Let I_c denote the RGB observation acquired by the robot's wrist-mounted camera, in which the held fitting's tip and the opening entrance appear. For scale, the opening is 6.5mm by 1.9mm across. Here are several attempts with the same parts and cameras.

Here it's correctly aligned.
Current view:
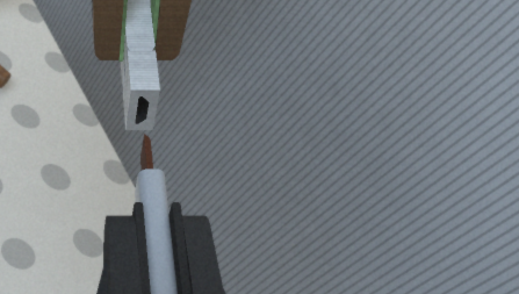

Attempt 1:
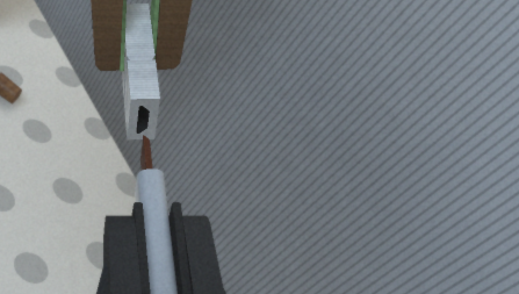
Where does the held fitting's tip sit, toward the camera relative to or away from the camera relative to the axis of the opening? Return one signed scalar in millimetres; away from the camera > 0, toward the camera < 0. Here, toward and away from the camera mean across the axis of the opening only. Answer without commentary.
0

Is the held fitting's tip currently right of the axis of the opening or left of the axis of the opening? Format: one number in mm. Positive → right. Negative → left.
0

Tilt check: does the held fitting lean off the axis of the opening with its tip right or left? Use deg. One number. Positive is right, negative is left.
0

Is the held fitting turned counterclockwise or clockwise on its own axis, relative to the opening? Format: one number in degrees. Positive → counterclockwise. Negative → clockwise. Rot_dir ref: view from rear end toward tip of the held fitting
0

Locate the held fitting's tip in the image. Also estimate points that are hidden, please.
[145, 145]

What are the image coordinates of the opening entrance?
[143, 119]

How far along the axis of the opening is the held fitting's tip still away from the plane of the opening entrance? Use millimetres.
6 mm

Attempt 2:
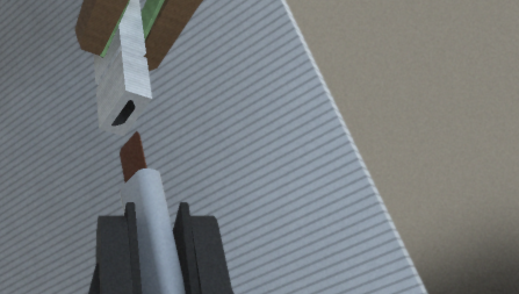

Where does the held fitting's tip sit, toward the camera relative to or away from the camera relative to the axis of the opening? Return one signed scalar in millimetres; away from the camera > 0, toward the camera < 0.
+1

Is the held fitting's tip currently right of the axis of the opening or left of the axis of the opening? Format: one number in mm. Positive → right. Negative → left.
+1

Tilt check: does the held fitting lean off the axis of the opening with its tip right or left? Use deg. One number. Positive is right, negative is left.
-4

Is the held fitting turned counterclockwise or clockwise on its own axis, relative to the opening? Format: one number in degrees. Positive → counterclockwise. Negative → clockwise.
-4

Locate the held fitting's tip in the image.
[130, 140]

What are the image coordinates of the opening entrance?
[124, 114]

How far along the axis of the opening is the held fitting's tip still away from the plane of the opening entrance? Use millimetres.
4 mm

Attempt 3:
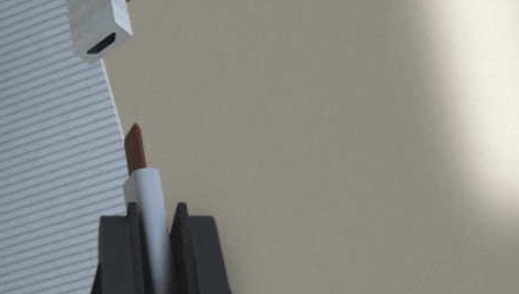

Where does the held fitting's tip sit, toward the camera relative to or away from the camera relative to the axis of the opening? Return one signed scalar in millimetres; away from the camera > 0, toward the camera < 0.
-1

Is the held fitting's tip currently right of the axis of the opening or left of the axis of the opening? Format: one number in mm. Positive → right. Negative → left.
+2

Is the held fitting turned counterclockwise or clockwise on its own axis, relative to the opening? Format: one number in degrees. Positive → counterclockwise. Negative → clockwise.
+34

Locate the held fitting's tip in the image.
[132, 130]

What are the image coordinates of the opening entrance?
[102, 44]

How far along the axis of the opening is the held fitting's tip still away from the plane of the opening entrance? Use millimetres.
20 mm

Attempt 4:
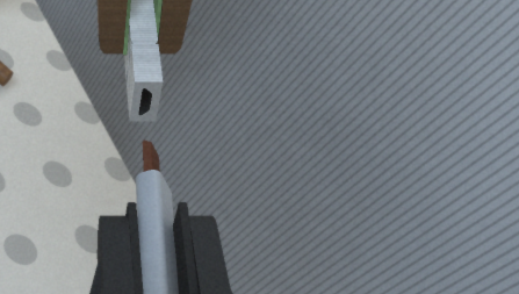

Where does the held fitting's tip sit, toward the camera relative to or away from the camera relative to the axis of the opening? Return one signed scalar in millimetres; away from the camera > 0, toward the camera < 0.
-1

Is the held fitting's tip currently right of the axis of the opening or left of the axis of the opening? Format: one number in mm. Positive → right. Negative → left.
0

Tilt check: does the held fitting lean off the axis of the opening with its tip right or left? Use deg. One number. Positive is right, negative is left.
+2

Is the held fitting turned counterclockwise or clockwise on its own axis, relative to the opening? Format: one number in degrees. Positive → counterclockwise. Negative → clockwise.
+28

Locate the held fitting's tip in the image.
[151, 149]

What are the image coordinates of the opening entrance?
[145, 102]

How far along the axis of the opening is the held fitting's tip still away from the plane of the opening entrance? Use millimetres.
12 mm

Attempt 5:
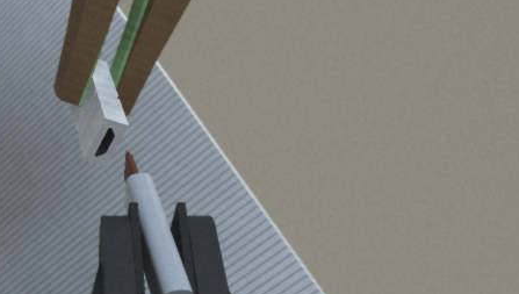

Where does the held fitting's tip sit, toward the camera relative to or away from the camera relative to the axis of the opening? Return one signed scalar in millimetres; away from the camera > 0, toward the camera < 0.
-3

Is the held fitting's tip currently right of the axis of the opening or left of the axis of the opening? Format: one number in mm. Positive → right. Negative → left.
+3

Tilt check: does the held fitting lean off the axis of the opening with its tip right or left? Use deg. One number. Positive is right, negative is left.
0

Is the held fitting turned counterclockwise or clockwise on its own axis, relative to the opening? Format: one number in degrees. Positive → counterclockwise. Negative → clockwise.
+23

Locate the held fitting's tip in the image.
[127, 162]

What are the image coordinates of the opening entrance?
[105, 143]

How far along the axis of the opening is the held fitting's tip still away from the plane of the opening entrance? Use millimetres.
11 mm

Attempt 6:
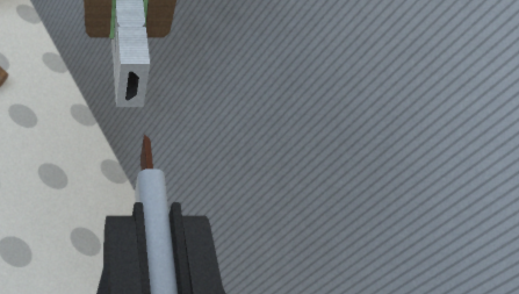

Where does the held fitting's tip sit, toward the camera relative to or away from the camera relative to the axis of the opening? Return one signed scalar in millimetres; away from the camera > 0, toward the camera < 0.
+3

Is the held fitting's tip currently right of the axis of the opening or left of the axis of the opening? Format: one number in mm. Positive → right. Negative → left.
+1

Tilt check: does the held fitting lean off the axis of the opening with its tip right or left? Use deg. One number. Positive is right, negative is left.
0

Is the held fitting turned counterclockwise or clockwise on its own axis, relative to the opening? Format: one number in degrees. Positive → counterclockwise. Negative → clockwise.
0

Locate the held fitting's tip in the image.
[145, 144]

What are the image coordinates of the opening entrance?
[132, 86]

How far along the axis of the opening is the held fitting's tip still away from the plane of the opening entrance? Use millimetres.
11 mm

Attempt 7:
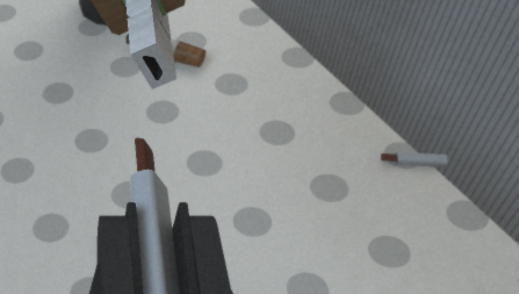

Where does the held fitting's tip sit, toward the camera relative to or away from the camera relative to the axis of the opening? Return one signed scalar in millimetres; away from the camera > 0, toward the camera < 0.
0

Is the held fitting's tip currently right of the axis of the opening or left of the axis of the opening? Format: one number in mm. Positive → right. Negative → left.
-3

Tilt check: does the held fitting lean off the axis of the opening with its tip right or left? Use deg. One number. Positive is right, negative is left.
0

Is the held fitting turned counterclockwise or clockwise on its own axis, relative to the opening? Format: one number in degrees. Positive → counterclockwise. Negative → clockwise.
+1

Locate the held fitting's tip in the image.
[145, 145]

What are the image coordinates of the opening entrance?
[153, 67]

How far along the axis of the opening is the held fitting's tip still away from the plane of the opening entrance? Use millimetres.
18 mm
